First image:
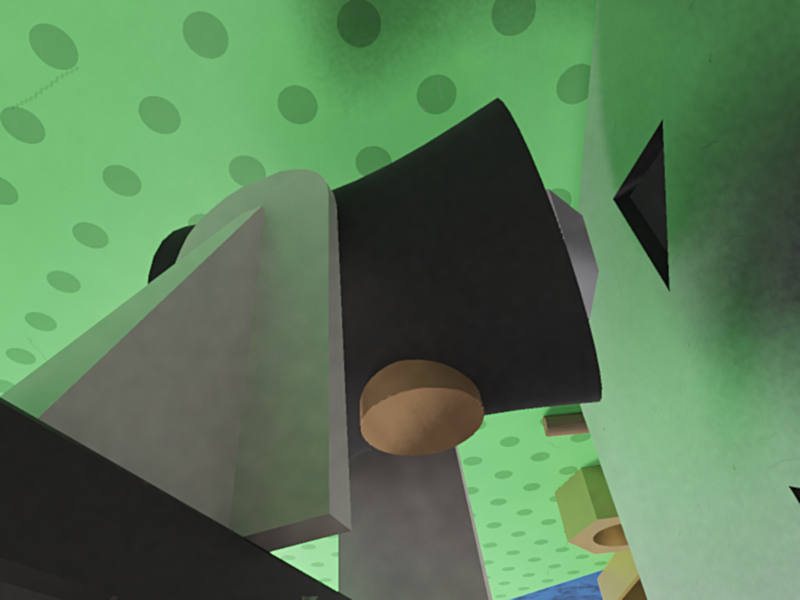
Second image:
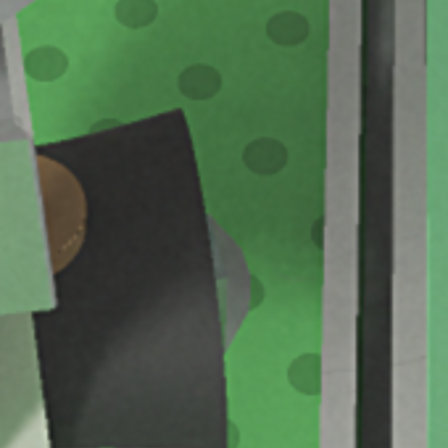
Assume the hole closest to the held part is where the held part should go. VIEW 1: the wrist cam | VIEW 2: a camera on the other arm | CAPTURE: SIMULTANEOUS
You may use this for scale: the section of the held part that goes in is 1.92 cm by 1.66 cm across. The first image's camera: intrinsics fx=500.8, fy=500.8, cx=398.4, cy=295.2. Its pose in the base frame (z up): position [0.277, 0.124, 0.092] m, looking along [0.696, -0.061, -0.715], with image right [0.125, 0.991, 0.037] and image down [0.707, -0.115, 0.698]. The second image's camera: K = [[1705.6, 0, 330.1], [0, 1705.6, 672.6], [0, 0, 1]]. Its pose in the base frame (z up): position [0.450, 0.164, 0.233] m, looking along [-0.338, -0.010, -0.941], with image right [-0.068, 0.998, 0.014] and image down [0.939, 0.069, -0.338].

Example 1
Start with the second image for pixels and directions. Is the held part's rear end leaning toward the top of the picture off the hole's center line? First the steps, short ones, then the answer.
Tip at (247, 279)
20 mm back along its center line: (97, 295)
If it were straight, that would be at (97, 275)
The difference has a component of 20.1 px toward the bottom of the picture
At about 7.72 px/mm, that's 20.1 / 7.72 = 2.6 mm
Its rear end leans asin(2.6 / 20) = 7° that way, so its tip points toward the top of the picture
=> No
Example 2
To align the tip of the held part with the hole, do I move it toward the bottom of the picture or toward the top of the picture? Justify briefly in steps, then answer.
Tip at (247, 279), hole at (324, 304)
Gap along the axis ≈ 10.4 mm
Pushed straight in, it lands at (324, 280)
Its miss has a component of 23.4 px toward the top of the picture
Scale that way ≈ 7.57 px/mm
Offset = 23.4 / 7.57 = 3.1 mm
=> Down
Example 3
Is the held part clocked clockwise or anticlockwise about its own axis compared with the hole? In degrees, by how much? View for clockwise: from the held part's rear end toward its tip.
0°
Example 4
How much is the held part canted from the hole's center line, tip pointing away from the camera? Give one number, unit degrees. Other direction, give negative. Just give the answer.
9
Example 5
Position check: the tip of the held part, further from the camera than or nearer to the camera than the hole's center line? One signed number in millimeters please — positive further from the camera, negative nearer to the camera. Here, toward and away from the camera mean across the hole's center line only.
-4.9
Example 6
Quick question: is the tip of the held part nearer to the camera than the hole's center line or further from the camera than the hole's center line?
Nearer
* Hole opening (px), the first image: (645, 205)
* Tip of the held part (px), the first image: (586, 240)
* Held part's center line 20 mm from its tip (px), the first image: (453, 286)
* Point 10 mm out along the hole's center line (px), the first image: (577, 216)
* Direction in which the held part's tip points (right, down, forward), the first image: [0.93, -0.32, -0.18]
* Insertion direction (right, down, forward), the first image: [0.98, -0.15, -0.10]
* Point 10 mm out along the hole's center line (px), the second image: (251, 302)
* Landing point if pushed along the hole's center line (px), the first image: (661, 228)
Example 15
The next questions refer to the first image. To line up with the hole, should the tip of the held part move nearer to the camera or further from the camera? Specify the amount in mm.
4.5 mm further
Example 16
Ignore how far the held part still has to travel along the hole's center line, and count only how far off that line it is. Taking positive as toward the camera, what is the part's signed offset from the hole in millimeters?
+4.5 mm
